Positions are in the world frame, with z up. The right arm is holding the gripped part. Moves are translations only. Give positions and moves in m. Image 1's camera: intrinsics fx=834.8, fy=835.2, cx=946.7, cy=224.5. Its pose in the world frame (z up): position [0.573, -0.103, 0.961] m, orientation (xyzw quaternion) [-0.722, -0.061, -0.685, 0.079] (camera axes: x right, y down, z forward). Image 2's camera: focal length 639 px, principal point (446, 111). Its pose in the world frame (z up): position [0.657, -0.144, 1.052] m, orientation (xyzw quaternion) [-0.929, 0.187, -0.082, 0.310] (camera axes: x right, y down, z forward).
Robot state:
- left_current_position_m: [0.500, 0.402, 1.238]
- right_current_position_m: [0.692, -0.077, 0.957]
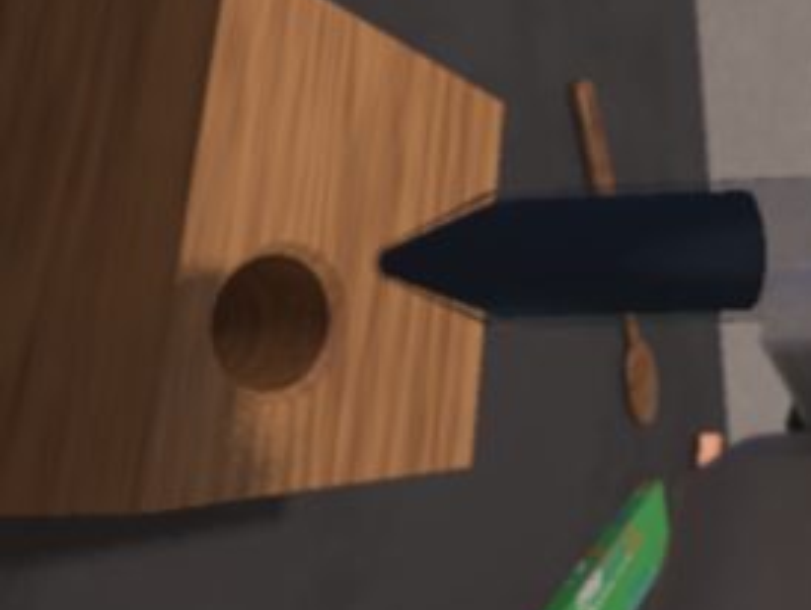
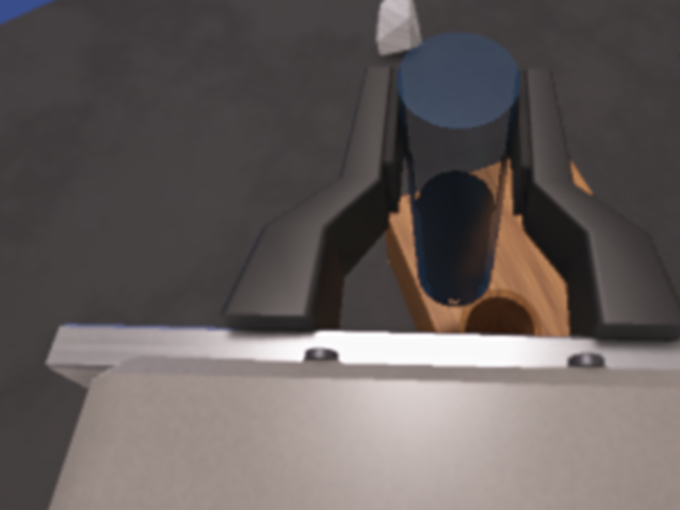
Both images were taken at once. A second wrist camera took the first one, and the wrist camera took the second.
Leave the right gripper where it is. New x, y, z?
[0.692, -0.077, 0.957]
